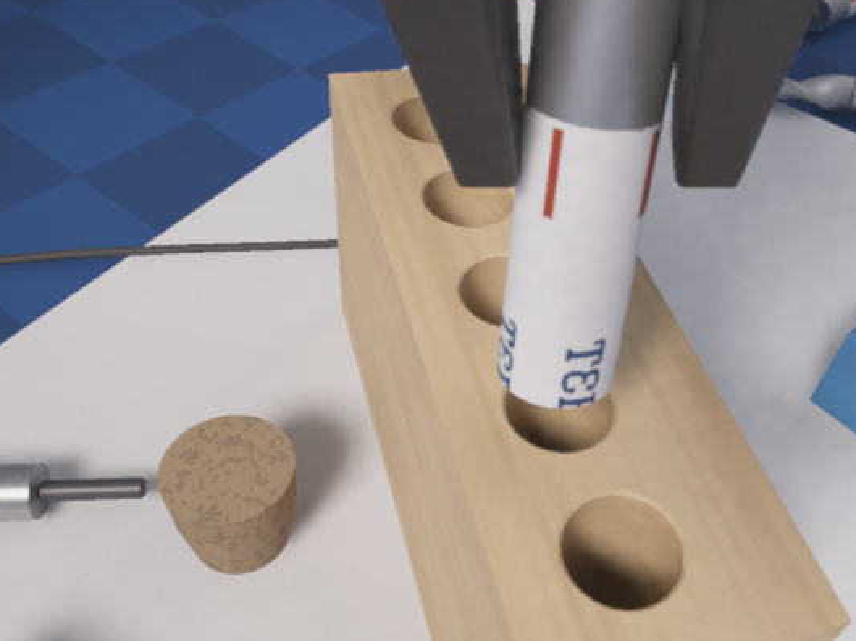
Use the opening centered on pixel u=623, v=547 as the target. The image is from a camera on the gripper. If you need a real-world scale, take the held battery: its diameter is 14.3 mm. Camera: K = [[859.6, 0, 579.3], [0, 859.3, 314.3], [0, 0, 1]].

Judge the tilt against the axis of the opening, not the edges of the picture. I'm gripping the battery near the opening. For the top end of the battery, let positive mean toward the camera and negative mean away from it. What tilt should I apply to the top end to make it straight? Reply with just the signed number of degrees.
13

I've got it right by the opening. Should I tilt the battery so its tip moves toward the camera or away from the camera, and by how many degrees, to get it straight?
Tip away from the camera, 13°

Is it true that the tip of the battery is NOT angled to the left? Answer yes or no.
yes

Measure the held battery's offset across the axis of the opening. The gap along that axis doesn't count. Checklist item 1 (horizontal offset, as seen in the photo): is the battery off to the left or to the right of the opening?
Left

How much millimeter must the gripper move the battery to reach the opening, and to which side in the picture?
14.3 mm to the right

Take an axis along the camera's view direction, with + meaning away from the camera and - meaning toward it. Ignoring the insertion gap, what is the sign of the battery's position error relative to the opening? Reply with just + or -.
+

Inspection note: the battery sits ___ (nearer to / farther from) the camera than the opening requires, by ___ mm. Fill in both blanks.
Farther from, 13.1 mm
